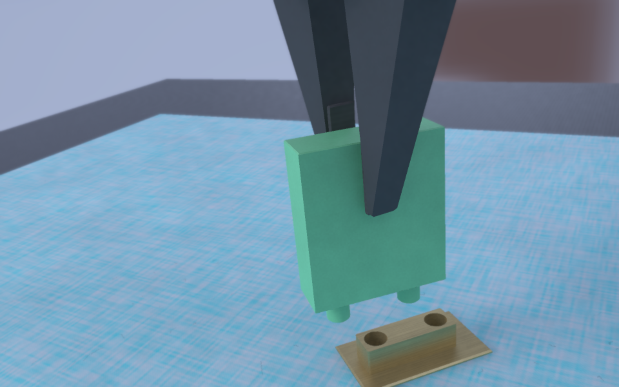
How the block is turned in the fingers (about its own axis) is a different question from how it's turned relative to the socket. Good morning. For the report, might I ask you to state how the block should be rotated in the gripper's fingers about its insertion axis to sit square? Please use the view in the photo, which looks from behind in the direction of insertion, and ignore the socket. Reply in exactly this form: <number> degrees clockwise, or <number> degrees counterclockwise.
9 degrees counterclockwise
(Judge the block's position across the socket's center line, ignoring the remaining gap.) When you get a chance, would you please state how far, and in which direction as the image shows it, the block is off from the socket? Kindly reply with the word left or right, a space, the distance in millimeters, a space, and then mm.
left 12.3 mm
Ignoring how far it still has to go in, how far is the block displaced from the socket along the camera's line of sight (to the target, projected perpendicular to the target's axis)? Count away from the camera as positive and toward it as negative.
-21.7 mm
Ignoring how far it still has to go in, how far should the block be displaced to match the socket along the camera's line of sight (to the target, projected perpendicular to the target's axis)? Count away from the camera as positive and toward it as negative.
+21.7 mm
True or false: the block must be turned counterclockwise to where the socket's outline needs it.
True
